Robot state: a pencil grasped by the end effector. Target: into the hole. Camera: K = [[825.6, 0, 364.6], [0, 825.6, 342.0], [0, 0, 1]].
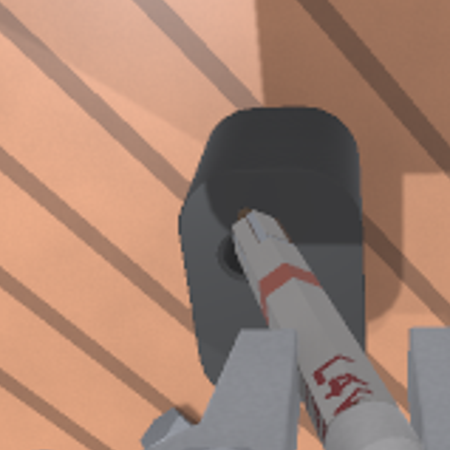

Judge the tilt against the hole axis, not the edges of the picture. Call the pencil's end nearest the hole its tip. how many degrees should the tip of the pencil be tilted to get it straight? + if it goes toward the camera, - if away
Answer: +11°
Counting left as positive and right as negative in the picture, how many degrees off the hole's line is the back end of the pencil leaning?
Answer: -13°
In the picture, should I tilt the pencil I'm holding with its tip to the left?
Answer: No
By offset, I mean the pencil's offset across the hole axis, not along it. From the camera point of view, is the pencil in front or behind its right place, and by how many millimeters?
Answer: In front, 10.0 mm
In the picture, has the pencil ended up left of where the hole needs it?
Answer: Yes
